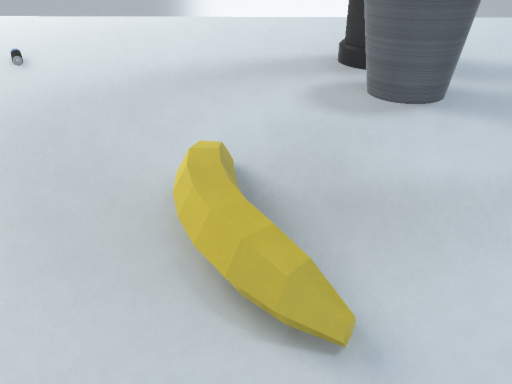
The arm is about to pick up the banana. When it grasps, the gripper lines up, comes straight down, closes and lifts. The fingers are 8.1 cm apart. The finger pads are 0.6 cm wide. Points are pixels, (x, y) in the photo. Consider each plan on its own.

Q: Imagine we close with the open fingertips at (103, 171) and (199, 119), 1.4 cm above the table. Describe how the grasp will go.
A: The fingers miss it, and close on air.

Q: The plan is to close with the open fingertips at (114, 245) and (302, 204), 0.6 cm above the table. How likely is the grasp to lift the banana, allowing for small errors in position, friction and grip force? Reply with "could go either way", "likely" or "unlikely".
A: likely

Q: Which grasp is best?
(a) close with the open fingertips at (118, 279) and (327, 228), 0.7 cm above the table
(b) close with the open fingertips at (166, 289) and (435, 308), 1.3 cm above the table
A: (a)

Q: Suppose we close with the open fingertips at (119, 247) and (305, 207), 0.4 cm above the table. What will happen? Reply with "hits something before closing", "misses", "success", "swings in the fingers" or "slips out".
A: success
